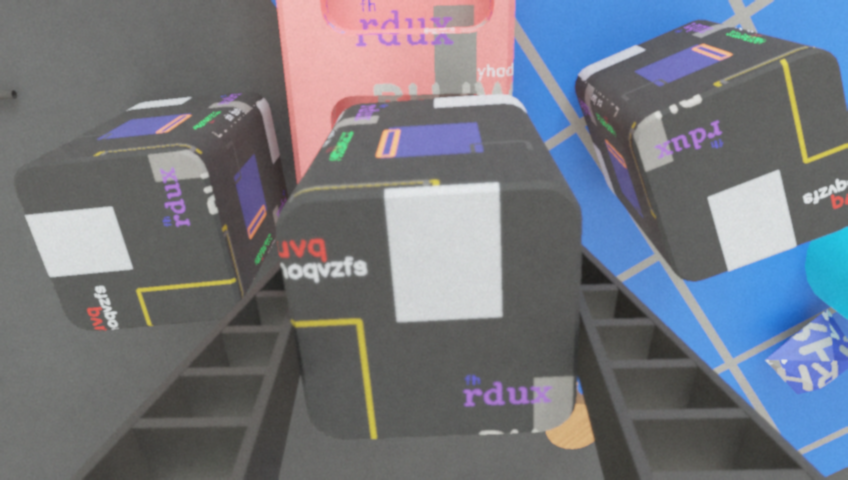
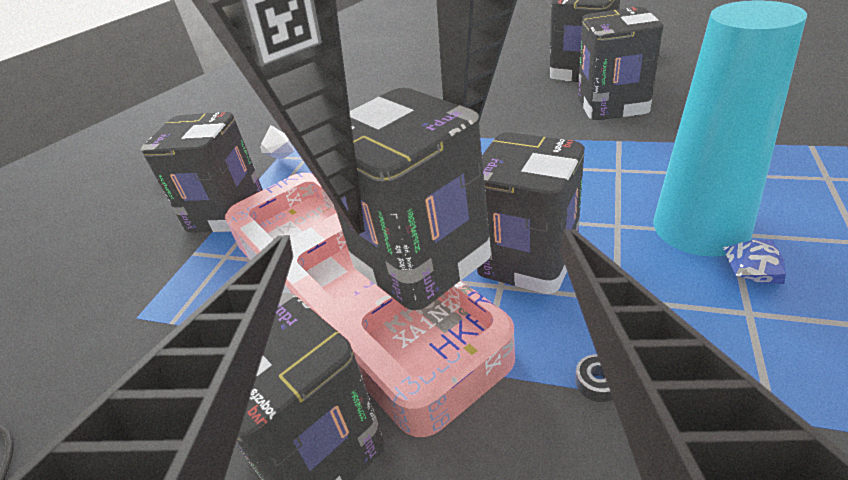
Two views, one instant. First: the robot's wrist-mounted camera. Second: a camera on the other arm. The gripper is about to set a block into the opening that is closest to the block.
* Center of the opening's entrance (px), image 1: (413,172)
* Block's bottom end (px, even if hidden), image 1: (435,189)
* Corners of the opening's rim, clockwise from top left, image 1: (328,96), (492,92), (489,242), (341,245)
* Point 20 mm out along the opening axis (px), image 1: (411,196)
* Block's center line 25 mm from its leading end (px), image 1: (435,227)
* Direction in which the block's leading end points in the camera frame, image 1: [0.01, -0.40, 0.92]
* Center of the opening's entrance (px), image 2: (426,320)
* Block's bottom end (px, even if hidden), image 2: (421,259)
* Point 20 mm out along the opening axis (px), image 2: (420,289)
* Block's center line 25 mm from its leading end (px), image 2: (411,213)
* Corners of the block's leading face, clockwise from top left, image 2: (350,264), (425,214), (494,254), (416,314)
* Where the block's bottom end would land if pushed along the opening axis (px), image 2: (429,306)
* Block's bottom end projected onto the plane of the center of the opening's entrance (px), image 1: (435,154)
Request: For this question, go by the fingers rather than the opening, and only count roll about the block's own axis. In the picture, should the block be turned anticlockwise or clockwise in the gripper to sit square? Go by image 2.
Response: clockwise
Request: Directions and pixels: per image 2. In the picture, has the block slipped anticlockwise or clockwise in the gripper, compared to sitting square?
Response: anticlockwise
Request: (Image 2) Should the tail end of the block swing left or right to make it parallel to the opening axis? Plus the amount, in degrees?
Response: 1° right
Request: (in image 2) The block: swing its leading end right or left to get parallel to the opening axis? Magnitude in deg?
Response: 1° left
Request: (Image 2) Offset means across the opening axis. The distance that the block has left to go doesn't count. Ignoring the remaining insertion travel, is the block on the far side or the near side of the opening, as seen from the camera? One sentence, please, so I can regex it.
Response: It is on the far side.
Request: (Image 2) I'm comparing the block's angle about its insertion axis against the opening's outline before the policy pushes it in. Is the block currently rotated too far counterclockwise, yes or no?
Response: Yes.
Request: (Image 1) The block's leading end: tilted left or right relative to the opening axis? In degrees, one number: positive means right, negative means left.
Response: 1
